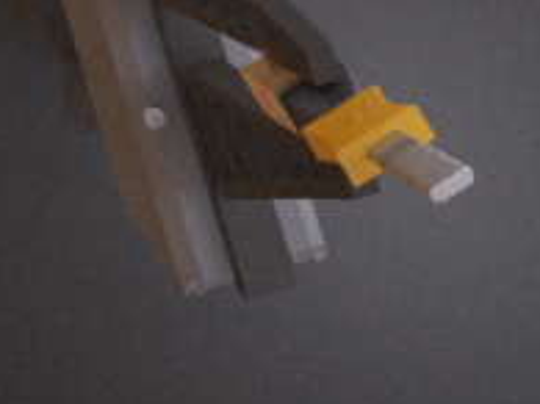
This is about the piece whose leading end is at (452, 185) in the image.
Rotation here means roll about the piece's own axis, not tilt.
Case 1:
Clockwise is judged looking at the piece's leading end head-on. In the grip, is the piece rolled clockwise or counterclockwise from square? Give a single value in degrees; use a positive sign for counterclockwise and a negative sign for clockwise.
+15
